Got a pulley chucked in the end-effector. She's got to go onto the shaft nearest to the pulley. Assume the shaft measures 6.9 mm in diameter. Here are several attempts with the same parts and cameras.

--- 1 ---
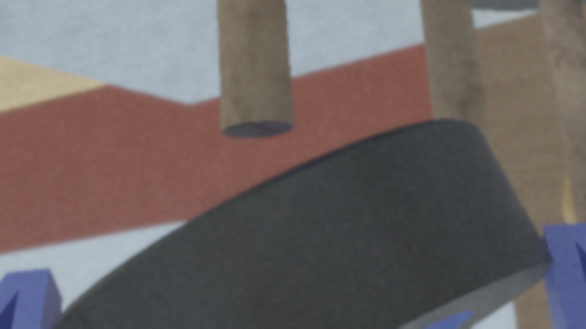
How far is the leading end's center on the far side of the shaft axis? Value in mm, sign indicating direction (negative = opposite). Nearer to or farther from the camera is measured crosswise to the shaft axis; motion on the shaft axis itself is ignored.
+2
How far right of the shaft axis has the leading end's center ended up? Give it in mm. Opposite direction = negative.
0
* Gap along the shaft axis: 9 mm

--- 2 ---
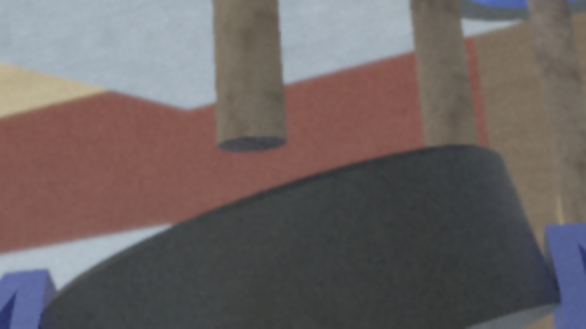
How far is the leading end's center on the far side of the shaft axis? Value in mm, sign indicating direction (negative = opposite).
-3
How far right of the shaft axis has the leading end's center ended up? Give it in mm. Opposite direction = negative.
+2
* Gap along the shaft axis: 9 mm

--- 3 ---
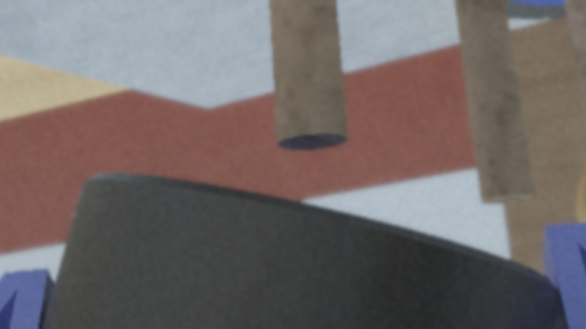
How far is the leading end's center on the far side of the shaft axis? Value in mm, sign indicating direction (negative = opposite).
-1
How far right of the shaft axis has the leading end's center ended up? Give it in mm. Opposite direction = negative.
0
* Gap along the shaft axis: 9 mm

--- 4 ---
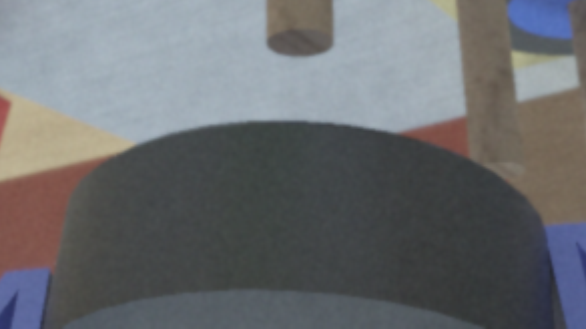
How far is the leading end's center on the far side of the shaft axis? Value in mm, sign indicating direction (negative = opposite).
+1
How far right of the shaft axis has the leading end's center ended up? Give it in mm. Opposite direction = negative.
0
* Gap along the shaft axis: 18 mm

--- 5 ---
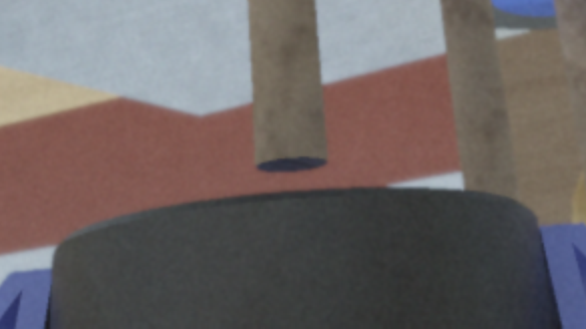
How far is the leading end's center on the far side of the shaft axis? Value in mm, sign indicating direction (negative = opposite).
0
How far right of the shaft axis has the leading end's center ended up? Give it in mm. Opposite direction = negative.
0
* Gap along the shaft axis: 6 mm

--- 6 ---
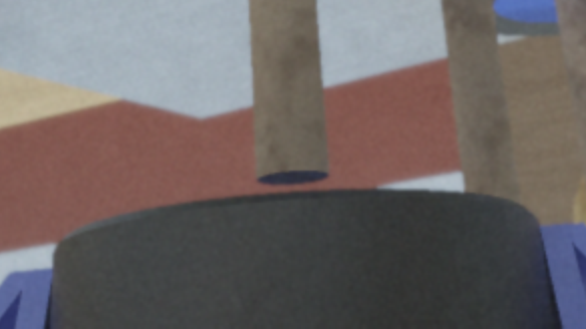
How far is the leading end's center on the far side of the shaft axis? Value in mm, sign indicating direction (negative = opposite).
0
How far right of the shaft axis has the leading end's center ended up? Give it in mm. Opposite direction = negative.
0
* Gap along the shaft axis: 5 mm

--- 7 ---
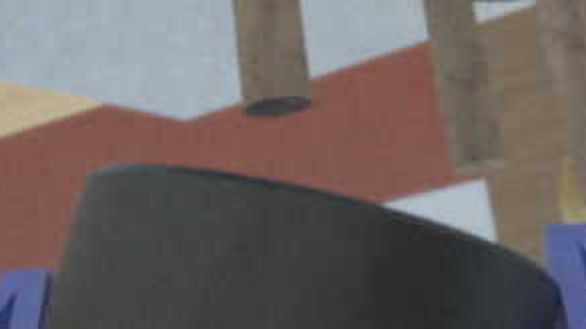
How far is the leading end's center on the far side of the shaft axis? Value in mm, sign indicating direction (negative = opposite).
0
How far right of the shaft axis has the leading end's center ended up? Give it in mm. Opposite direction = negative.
+2
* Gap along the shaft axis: 12 mm

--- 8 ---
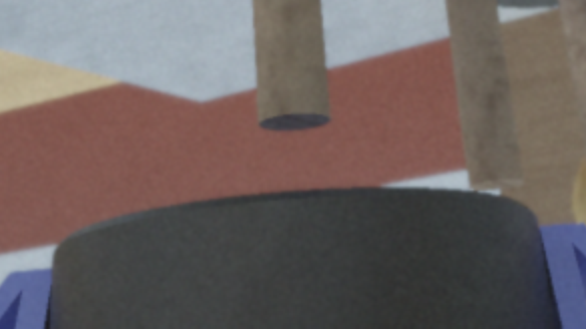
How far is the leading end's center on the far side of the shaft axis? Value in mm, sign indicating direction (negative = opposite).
+2
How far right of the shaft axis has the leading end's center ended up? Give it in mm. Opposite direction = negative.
-1
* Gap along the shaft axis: 10 mm
